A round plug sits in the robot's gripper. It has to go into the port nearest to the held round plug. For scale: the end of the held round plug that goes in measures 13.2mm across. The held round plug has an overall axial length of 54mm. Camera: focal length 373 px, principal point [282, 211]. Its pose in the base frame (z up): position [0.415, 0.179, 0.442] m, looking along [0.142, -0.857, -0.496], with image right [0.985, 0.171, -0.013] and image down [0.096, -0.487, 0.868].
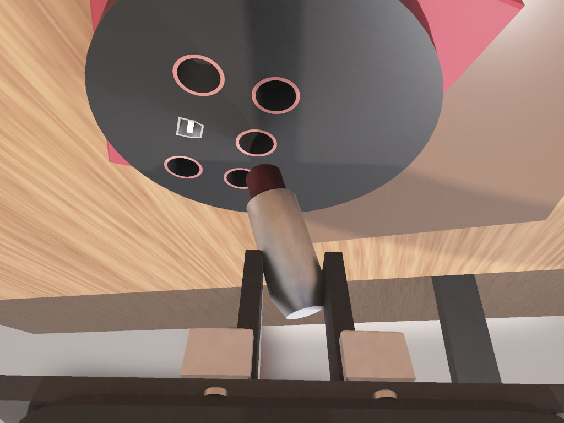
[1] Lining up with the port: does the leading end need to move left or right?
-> left
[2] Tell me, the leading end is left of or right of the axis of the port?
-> right
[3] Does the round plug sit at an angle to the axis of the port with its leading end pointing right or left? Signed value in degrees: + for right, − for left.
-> -16
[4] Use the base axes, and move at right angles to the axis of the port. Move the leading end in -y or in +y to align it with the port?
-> -y
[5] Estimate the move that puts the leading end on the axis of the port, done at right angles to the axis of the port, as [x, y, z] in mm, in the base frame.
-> [-2.5, -1.9, 0.0]
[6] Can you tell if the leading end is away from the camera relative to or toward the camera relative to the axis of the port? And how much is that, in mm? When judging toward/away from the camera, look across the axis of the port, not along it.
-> toward, 1.7 mm
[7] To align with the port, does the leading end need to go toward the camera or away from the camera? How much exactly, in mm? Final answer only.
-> away, 1.7 mm
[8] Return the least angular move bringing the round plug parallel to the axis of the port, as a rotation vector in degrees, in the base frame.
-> [2, -16, 0]
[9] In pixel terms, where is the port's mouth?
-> [256, 143]
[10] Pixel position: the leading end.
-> [261, 171]
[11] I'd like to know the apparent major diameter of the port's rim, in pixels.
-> 35 px
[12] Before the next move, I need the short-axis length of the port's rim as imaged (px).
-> 22 px
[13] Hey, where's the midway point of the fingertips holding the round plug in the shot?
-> [292, 265]
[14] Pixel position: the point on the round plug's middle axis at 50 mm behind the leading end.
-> [301, 300]
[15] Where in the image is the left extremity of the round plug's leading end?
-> [249, 173]
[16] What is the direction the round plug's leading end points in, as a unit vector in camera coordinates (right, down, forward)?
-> [-0.27, -0.85, 0.46]
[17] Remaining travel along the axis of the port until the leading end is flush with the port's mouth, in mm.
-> 14.5 mm
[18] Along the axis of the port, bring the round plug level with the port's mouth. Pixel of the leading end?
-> [263, 141]
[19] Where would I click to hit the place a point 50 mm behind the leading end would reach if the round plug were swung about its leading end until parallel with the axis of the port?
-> [255, 305]
